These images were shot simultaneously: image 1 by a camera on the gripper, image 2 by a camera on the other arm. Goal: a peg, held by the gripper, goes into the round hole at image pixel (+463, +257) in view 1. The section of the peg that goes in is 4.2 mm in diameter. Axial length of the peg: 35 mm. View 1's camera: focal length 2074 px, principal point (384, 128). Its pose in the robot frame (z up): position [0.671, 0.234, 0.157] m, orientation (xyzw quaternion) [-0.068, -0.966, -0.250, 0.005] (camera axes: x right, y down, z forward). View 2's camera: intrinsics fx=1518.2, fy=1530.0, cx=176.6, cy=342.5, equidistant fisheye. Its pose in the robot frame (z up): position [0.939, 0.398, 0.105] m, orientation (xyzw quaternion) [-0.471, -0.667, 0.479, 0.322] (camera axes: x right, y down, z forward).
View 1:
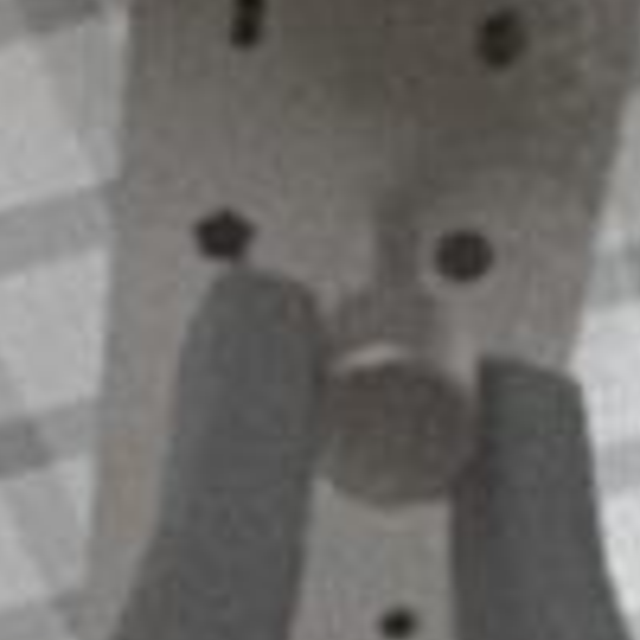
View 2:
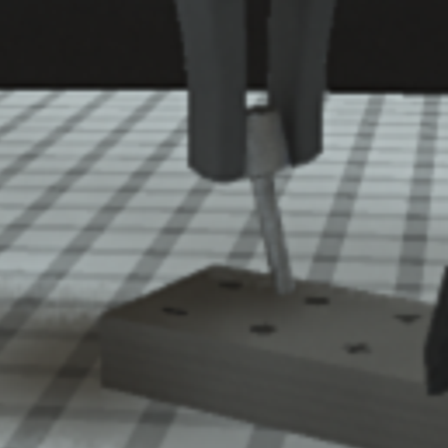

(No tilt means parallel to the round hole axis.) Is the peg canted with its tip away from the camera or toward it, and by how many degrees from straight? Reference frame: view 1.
Tip away from the camera, 11°
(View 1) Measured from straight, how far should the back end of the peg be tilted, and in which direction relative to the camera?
11°, away from the camera
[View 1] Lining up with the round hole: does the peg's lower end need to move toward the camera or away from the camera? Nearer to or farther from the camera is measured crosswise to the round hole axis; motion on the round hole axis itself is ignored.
Away
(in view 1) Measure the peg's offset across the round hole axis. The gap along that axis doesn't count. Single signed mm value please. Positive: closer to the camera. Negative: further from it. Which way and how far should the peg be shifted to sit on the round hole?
-5
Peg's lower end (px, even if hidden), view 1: (392, 236)
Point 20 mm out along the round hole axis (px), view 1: (484, 404)
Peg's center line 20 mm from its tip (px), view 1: (390, 339)
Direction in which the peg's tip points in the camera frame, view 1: [0.01, -0.31, 0.95]
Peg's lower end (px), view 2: (285, 292)
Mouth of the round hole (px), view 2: (316, 301)
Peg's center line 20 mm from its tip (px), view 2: (264, 189)
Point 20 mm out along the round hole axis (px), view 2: (316, 199)
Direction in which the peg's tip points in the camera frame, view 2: [0.21, 0.93, 0.28]
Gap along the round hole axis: 3 mm
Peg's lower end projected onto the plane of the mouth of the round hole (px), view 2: (285, 307)
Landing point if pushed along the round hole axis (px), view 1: (390, 217)
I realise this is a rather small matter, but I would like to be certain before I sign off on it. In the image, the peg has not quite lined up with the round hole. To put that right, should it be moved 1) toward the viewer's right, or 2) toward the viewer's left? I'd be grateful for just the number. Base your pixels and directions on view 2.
1
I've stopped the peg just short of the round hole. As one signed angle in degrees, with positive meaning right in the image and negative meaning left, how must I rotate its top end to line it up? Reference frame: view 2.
11°
